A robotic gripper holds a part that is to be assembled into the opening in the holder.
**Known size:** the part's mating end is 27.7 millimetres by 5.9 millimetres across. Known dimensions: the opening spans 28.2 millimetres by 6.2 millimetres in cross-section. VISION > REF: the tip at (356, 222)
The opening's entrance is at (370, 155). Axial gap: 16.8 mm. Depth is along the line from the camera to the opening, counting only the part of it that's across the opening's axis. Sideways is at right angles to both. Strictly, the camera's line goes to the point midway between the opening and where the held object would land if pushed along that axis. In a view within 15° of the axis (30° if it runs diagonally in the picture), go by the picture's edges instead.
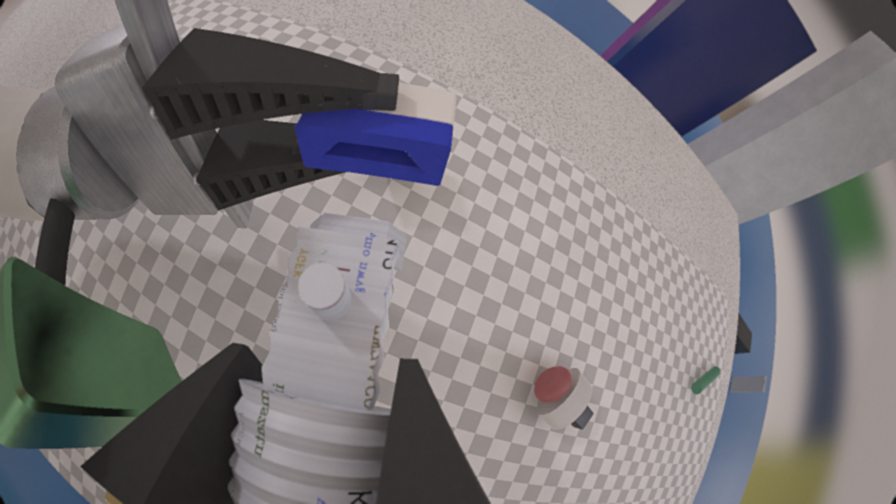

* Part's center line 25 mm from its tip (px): (336, 313)
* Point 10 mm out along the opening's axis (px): (362, 184)
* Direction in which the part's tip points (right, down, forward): [0.09, -0.90, 0.43]
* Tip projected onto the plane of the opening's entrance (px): (369, 173)
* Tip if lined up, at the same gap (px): (356, 206)

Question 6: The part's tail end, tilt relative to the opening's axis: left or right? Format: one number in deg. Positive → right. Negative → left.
-1

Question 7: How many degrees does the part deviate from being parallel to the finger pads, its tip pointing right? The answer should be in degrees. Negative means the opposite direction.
5

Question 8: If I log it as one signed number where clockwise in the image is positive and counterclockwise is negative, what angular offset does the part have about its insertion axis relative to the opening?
-3°

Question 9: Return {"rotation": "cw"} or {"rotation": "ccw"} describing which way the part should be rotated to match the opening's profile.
{"rotation": "cw"}

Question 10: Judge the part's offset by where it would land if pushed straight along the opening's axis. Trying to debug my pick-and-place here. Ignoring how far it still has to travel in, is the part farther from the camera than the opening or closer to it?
Farther

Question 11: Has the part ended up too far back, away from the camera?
Yes
